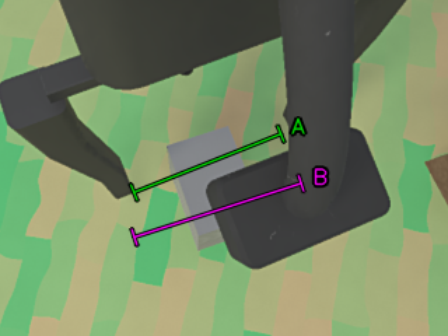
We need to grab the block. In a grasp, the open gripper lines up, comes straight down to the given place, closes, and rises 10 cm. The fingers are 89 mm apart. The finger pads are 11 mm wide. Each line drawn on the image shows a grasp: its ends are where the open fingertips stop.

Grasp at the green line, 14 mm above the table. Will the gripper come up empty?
No.
